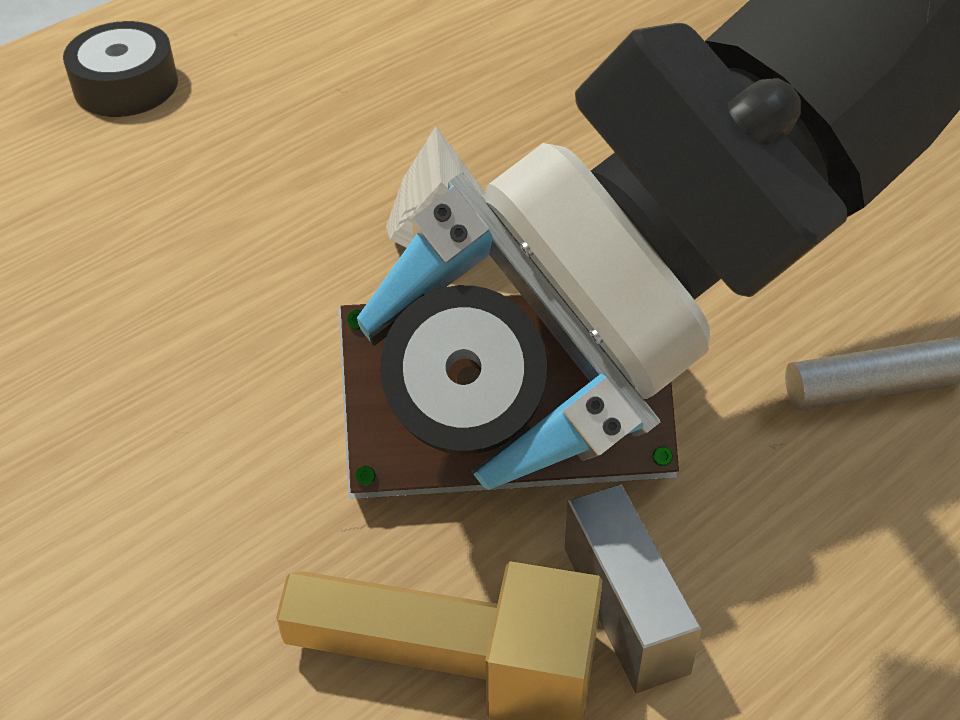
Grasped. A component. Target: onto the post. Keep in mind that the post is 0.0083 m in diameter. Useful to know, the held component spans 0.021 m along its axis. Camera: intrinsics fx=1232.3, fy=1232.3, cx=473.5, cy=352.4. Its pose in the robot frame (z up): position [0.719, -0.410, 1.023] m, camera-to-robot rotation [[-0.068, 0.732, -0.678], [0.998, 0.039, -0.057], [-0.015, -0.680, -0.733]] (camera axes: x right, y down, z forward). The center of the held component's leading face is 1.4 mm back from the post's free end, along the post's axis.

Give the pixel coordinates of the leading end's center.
[465, 375]
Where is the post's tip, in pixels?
[469, 379]
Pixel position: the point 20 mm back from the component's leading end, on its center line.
[463, 367]
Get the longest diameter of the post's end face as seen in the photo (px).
26 px
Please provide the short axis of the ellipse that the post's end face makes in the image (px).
25 px
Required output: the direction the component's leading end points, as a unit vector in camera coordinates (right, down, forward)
[0.02, 0.14, 0.99]
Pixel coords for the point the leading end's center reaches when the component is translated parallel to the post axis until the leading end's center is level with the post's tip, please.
[465, 376]
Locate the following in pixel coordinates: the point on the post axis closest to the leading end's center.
[469, 378]
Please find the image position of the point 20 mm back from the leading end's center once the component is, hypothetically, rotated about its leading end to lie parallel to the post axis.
[466, 368]
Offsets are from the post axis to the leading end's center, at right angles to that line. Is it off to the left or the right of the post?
left
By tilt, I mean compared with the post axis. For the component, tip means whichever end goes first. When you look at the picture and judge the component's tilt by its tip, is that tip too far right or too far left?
The tip is too far right.
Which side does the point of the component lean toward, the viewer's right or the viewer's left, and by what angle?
The viewer's right, 3°
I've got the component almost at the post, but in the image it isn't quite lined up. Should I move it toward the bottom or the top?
bottom
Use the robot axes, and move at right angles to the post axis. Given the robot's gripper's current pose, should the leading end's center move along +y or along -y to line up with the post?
+y
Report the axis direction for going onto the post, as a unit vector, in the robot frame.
[-0.58, -0.08, -0.81]
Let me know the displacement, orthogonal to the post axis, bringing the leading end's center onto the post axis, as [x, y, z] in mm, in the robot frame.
[0.7, 1.5, -0.7]
